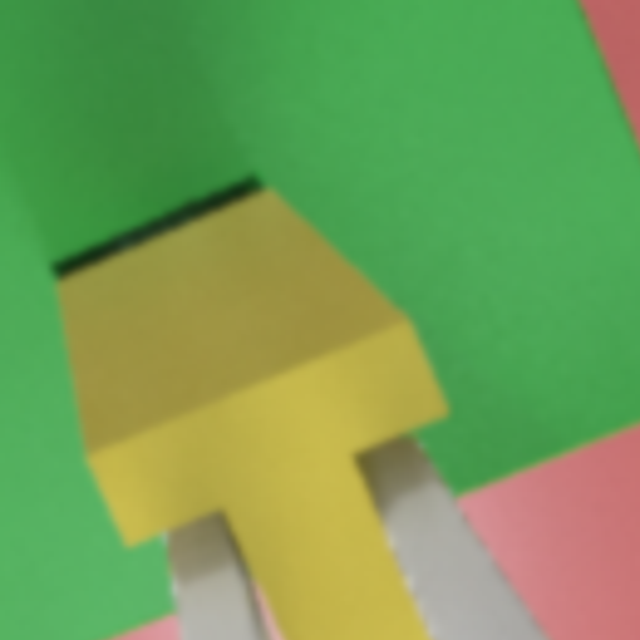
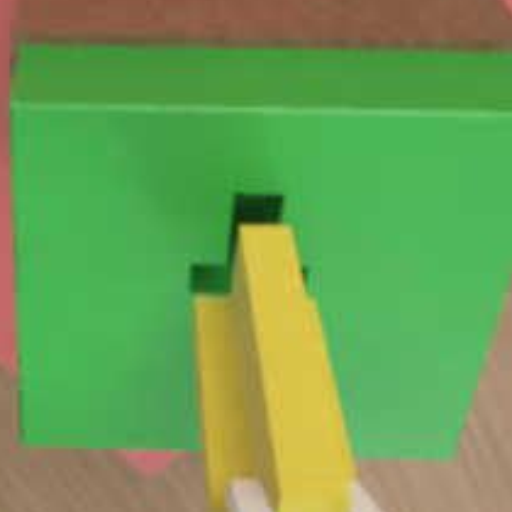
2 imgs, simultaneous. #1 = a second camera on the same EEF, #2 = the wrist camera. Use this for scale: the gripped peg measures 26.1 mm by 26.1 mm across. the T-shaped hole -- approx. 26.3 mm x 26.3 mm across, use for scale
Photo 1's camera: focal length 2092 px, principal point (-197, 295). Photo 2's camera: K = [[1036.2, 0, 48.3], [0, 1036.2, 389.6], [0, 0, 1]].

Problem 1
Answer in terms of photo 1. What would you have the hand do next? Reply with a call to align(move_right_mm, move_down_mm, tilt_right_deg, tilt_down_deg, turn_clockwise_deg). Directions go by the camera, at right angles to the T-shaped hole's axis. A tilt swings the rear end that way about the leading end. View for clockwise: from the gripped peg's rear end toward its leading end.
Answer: align(0.0, 0.0, 0, 0, 0)

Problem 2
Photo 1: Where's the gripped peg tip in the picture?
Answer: (208, 339)

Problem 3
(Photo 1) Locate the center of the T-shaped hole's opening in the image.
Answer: (198, 318)

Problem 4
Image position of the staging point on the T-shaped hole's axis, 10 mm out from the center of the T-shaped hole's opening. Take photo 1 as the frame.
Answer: (206, 334)

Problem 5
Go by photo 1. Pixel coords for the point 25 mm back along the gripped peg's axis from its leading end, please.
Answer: (233, 386)

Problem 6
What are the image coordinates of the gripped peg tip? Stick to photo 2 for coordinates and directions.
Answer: (257, 278)

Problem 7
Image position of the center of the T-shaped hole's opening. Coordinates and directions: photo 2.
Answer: (252, 247)

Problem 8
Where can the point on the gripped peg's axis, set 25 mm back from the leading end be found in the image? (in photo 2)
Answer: (269, 347)

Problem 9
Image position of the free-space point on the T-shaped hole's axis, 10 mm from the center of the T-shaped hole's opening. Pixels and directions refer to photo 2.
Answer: (256, 271)

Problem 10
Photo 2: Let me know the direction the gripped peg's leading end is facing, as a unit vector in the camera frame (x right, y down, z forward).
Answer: [0.06, -0.63, 0.77]

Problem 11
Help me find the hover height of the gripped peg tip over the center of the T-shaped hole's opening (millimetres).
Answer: 12.7 mm

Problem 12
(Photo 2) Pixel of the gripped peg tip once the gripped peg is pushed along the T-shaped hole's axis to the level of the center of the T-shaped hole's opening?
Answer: (252, 247)

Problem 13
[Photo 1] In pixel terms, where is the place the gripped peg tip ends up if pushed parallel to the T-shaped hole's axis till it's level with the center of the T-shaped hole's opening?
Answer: (198, 318)
